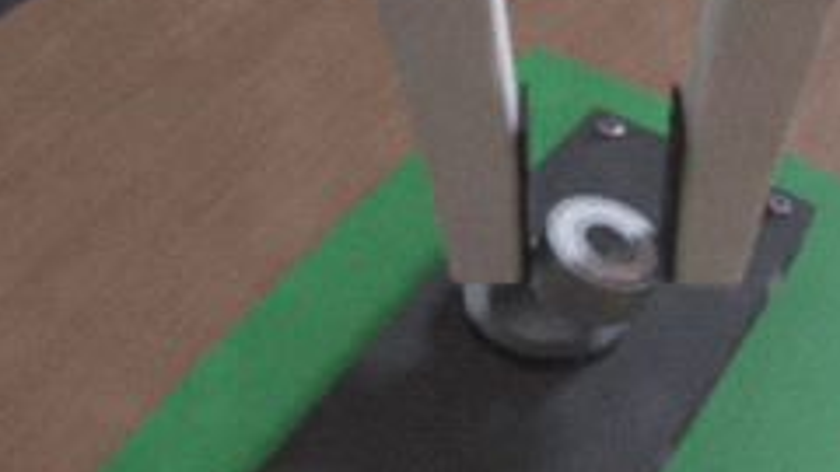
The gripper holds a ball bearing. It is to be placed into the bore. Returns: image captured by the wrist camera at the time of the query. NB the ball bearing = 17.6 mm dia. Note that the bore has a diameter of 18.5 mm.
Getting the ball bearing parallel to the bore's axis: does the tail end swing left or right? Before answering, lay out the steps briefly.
Bottom at [587, 280]
10 mm back along its center line: [611, 231]
If it were straight, that would be at [597, 229]
The difference has a component of 13.8 px right
At about 7.45 px/mm, that's 13.8 / 7.45 = 1.9 mm
Its tail end leans asin(1.9 / 10) = 11° that way, so its bottom points left
Answer: left
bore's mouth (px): [548, 294]
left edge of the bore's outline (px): [485, 283]
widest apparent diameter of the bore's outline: 127 px
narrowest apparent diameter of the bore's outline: 89 px
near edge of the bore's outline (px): [538, 340]
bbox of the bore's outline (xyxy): [485, 250, 610, 341]
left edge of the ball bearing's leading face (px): [528, 261]
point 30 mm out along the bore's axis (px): [575, 134]
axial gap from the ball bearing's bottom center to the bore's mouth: 5.9 mm
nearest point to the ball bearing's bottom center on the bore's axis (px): [552, 266]
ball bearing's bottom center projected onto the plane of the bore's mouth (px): [581, 308]
